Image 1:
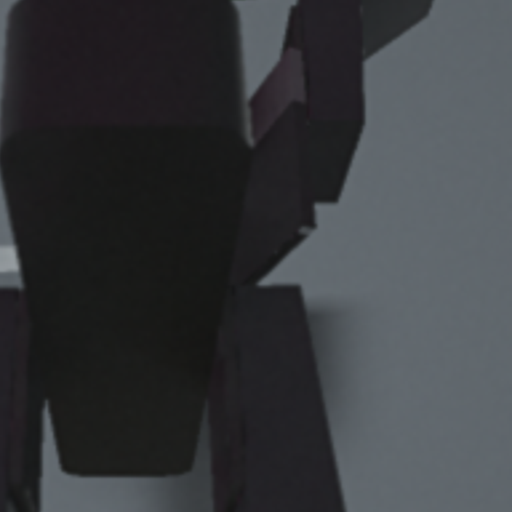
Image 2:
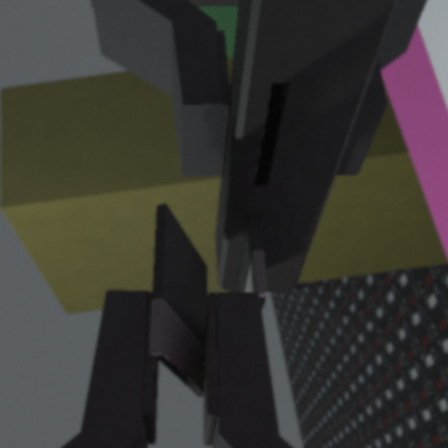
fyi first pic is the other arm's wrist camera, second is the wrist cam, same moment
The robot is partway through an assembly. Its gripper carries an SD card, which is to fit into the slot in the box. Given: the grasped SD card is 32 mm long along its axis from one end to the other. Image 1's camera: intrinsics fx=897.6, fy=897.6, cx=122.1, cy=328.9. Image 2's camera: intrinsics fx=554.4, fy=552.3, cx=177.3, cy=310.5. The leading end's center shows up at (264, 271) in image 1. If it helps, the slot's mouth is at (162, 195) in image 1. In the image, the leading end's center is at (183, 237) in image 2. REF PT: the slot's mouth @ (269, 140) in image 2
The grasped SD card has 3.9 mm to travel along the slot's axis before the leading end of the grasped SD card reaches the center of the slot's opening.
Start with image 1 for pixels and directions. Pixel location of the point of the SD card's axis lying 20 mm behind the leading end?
(257, 160)

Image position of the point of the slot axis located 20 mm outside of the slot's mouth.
(158, 67)

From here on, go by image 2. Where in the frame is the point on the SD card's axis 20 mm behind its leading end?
(182, 319)

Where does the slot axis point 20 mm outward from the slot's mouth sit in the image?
(281, 229)

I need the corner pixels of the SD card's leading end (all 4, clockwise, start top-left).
(156, 204), (166, 202), (207, 265), (198, 266)

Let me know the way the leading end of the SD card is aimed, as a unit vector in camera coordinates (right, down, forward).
[0.02, -0.88, 0.48]

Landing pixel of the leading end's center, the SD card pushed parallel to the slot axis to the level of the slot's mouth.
(183, 222)

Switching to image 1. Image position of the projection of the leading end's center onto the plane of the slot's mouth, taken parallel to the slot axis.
(266, 295)

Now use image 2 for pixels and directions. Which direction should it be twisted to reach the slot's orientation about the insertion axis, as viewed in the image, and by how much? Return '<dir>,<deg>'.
clockwise,22

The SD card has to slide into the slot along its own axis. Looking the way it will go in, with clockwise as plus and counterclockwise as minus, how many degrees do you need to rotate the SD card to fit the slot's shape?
+22°

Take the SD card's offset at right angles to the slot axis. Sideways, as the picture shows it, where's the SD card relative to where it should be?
Too far left

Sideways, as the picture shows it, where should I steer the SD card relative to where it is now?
Further right

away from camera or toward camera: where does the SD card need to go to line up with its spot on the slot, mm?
toward camera, 22 mm

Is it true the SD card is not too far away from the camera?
No

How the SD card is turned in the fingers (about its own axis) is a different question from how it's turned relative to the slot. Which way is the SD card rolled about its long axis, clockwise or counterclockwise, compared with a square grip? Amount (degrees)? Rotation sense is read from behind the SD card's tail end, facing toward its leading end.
22° counterclockwise

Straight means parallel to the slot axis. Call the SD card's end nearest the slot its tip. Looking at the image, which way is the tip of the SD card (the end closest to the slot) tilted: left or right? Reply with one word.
right

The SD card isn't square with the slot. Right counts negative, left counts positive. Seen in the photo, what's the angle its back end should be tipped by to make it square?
-2°

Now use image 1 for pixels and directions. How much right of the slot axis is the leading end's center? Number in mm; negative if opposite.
12

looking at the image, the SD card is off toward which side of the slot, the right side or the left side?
the right side

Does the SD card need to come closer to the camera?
Yes.

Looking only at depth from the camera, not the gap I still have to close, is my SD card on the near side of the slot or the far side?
It's on the far side.
